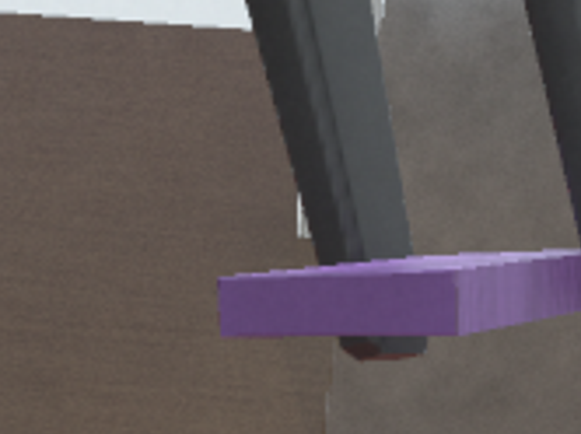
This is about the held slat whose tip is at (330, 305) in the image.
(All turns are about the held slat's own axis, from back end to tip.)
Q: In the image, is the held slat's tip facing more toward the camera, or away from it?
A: Toward
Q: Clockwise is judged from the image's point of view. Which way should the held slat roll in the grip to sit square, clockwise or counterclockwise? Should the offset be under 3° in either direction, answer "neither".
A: Counterclockwise
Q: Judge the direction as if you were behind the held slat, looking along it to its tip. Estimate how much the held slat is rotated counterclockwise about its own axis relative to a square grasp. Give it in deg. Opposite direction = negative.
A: 13
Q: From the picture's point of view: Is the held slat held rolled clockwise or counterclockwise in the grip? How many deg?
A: 13° clockwise
